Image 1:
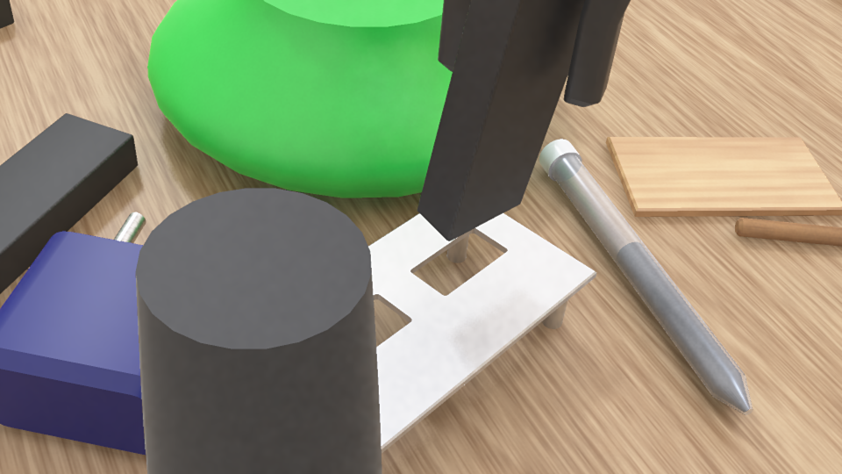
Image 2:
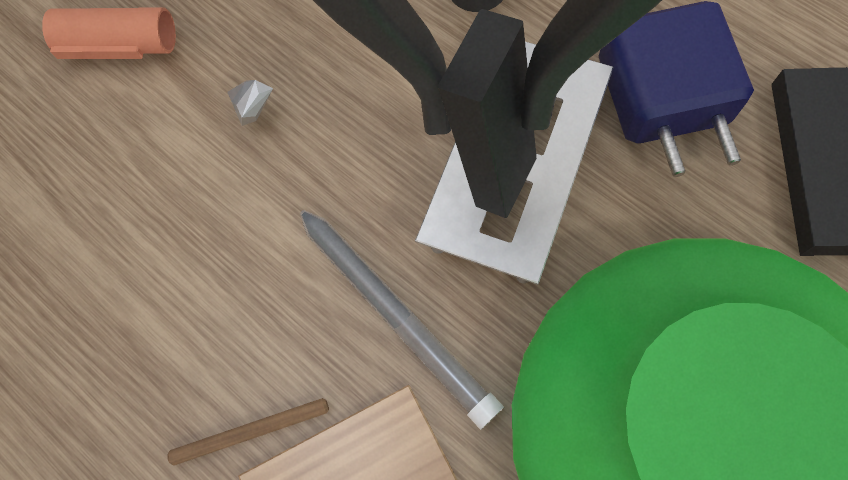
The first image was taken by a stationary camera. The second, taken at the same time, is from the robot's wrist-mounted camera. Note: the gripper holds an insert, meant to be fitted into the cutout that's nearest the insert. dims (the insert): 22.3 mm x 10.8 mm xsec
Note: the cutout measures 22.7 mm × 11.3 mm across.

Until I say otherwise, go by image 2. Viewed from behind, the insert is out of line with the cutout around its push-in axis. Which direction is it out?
Clockwise

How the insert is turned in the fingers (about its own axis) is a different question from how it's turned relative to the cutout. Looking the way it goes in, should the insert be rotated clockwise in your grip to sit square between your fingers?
No

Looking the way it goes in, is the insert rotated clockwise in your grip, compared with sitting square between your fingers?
Yes

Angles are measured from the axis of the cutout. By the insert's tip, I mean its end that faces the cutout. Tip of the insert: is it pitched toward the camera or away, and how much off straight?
Toward, 2°

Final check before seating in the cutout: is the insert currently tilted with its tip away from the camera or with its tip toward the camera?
It is tilted with its tip 2° toward the camera.

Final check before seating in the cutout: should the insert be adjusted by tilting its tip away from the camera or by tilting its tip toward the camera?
It should be adjusted by tilting its tip 2° away from the camera.

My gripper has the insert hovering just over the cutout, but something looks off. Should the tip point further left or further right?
Further left.

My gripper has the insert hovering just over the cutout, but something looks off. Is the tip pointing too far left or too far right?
Too far right.

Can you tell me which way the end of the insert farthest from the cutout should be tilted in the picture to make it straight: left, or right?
Right

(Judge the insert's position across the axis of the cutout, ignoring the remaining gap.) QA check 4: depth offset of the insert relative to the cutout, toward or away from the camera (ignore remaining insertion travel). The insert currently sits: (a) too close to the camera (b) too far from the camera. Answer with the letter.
b

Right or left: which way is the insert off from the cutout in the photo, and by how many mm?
Left, 1.2 mm

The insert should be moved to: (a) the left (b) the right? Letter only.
b

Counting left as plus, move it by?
-1.2 mm
